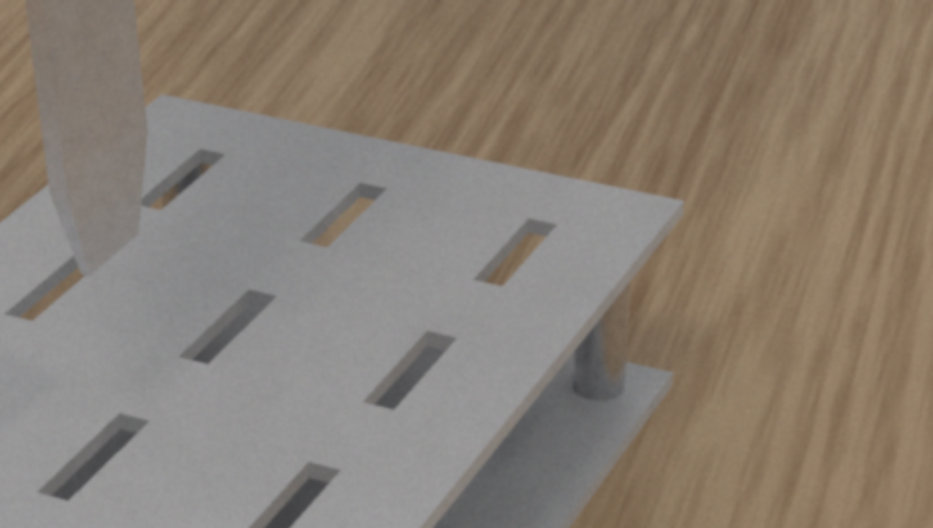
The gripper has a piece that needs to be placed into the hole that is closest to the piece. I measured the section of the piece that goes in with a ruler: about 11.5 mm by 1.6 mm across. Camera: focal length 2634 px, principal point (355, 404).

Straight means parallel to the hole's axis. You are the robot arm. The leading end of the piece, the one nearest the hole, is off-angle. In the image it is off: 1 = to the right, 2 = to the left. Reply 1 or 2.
1
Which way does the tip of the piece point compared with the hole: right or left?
Right
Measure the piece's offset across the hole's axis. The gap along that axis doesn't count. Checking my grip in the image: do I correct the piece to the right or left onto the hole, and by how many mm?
Left, 2.3 mm
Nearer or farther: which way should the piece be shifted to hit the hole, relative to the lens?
Nearer
